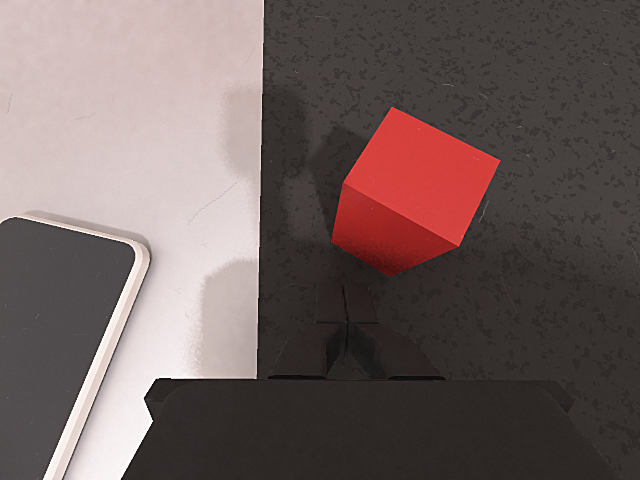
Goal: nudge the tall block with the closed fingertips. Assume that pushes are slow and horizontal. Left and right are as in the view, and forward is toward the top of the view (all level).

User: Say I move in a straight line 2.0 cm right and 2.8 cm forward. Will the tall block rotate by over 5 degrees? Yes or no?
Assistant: Yes

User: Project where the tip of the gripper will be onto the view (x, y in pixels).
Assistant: [384, 234]
